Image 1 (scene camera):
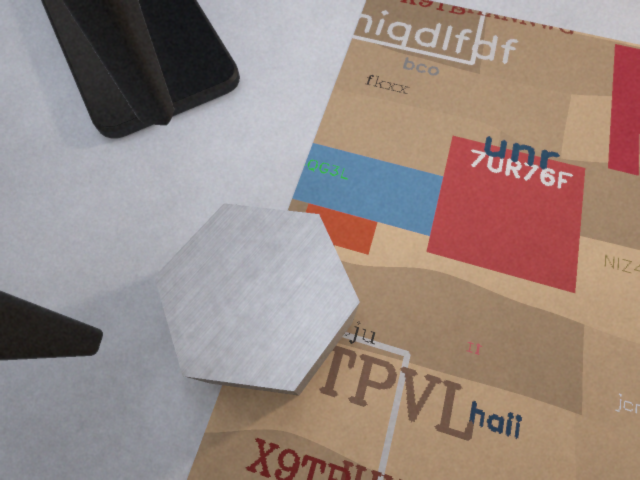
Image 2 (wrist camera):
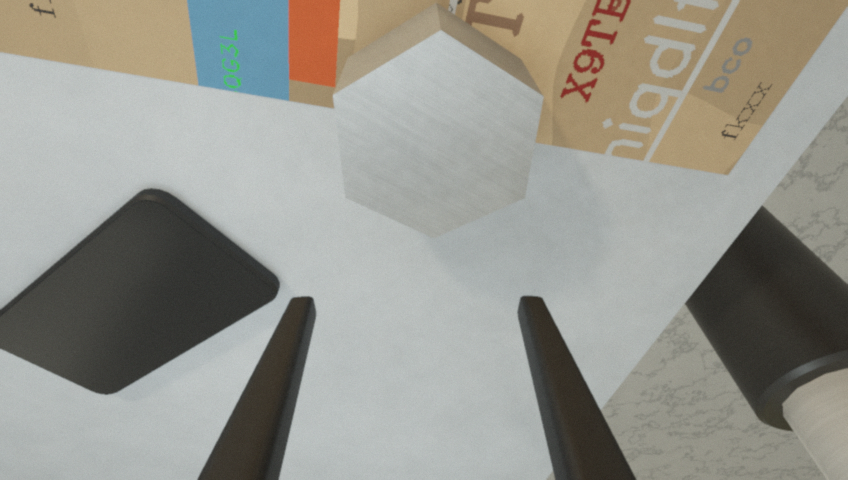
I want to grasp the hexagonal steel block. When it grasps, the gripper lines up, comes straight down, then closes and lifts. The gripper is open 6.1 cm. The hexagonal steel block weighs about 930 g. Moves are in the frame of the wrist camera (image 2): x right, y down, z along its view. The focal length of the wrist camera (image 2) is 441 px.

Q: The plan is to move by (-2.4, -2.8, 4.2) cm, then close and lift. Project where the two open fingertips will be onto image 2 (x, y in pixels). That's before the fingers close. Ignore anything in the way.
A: (281, 218) and (436, 218)

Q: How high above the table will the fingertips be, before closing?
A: 2.2 cm

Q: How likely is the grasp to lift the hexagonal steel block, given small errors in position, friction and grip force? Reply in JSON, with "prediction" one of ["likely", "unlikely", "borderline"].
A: {"prediction": "unlikely"}
